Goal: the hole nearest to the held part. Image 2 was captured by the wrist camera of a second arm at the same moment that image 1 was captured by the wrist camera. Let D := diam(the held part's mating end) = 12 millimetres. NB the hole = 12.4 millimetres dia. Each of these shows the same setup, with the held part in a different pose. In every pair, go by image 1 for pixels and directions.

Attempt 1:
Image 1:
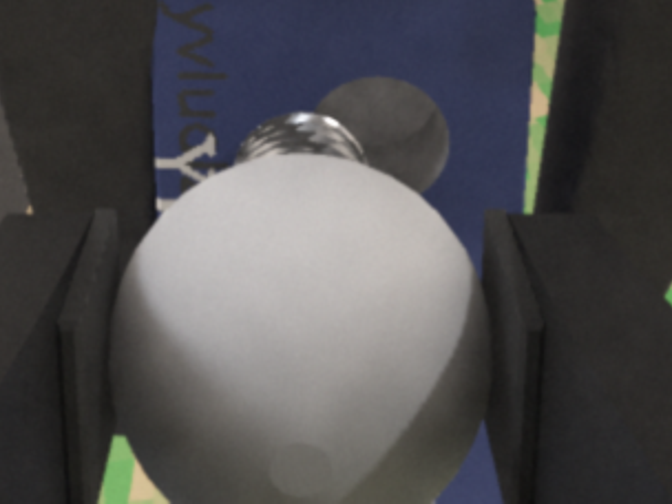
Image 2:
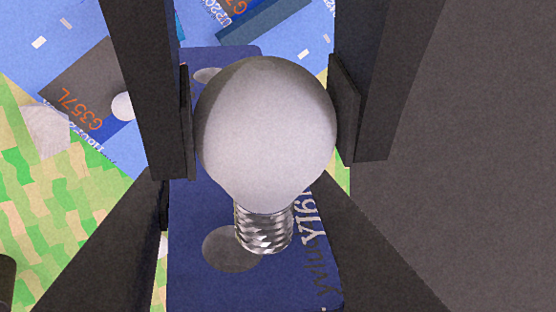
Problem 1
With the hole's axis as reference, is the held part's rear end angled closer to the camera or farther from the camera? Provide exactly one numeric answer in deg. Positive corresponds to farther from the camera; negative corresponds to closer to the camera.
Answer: -3
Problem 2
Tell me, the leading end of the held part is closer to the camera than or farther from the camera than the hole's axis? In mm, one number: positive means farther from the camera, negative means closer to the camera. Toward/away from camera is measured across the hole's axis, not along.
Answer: 2.7
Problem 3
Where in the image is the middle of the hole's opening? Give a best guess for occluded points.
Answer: (377, 143)
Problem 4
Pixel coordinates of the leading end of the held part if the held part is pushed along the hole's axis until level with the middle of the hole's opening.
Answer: (300, 169)
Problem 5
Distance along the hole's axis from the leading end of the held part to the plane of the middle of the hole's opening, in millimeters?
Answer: 0.5 mm

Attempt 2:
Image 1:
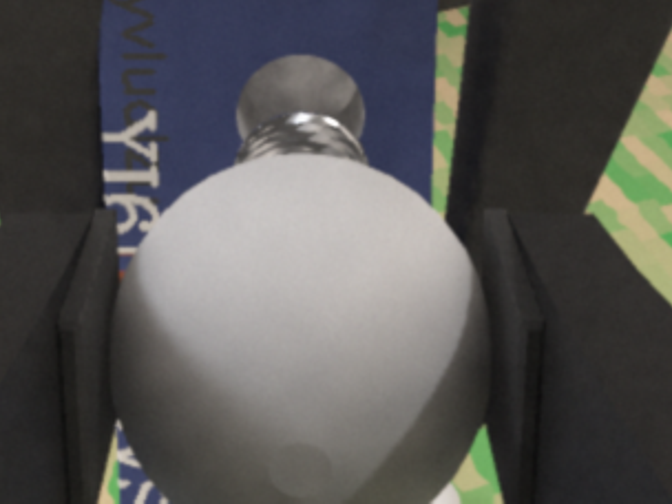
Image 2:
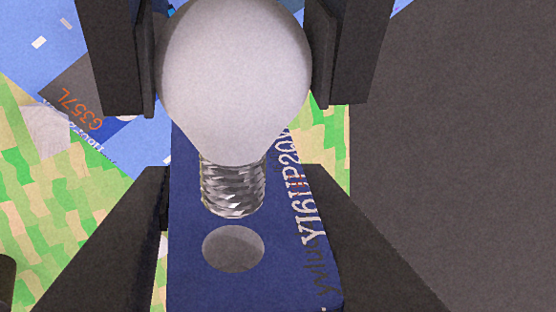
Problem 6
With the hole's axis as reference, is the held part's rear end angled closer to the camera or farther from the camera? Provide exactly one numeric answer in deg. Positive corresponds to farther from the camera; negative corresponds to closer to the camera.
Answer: 0
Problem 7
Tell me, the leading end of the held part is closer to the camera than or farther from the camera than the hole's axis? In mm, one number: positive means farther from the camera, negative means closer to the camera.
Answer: 0.0
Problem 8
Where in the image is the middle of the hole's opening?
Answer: (300, 115)
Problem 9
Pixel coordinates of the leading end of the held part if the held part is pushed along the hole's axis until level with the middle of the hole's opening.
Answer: (300, 115)
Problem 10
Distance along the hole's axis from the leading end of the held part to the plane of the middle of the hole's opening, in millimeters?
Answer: 12.9 mm

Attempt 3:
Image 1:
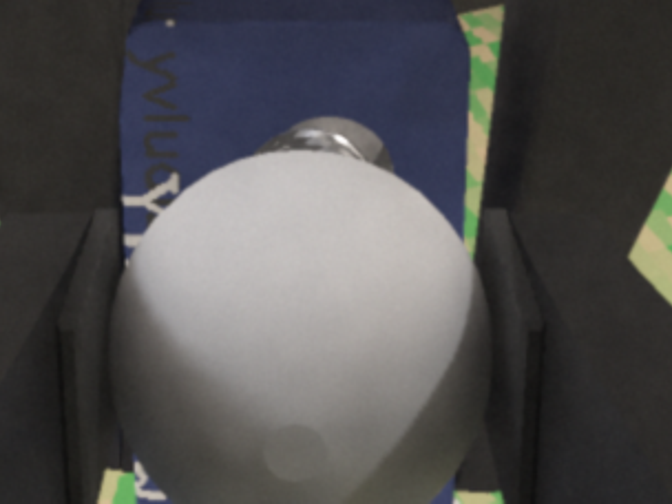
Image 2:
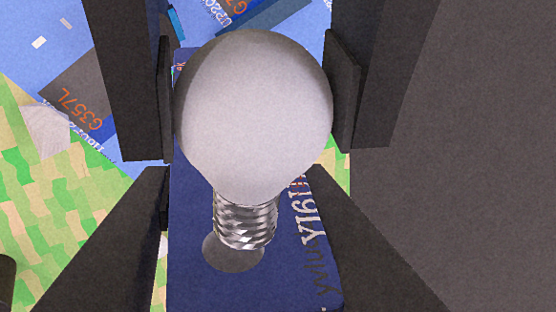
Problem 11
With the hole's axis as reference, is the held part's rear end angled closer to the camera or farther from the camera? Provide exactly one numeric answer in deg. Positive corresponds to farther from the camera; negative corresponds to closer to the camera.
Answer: -4
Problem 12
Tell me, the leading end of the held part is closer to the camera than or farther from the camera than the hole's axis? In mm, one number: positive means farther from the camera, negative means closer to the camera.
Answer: -2.7
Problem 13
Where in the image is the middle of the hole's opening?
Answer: (328, 178)
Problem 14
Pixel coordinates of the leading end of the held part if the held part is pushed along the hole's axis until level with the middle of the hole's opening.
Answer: (307, 153)
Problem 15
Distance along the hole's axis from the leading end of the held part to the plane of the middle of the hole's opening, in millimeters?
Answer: 7.9 mm
